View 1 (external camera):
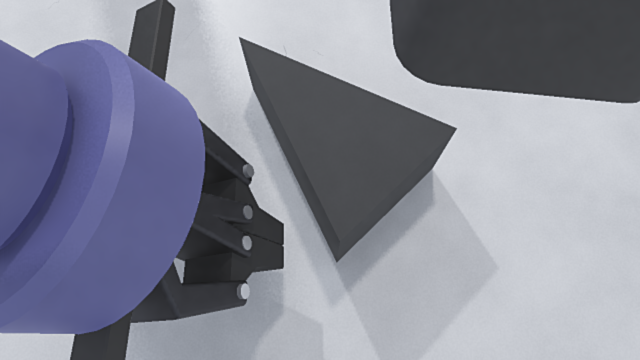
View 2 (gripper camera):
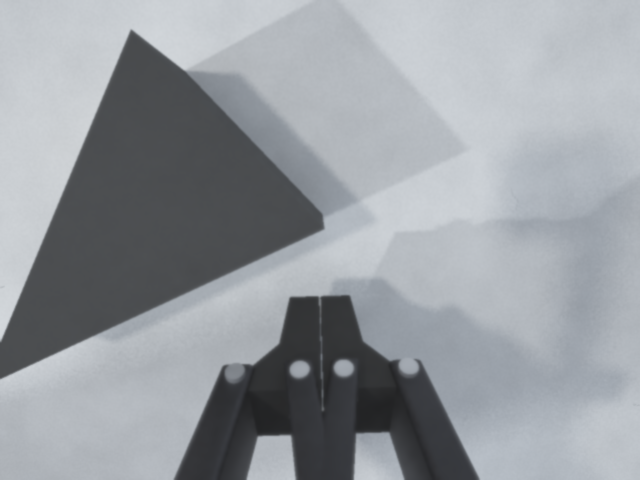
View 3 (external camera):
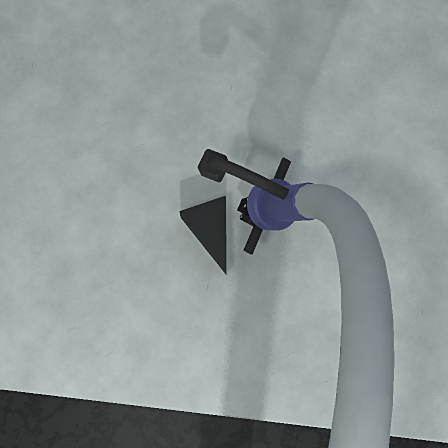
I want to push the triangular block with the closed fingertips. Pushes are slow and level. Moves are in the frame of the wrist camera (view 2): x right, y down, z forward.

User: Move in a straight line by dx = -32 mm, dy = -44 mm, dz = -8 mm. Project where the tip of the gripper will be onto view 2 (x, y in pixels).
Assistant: (207, 169)

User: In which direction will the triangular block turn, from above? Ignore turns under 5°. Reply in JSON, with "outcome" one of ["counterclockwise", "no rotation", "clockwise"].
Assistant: {"outcome": "counterclockwise"}
